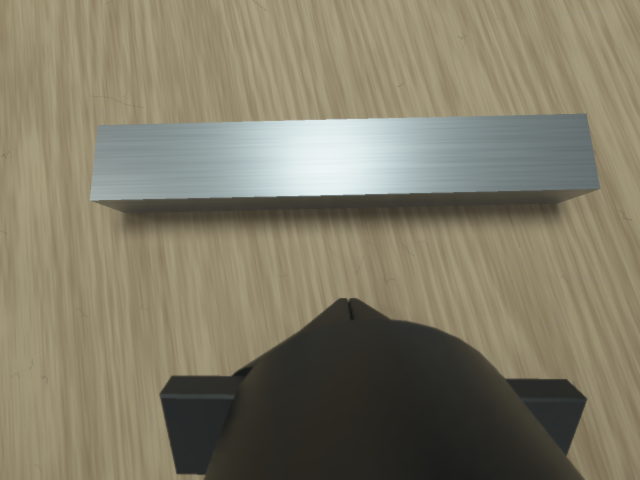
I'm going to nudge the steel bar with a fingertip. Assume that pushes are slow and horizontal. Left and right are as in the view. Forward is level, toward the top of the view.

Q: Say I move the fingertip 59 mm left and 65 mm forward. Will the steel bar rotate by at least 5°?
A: Yes.
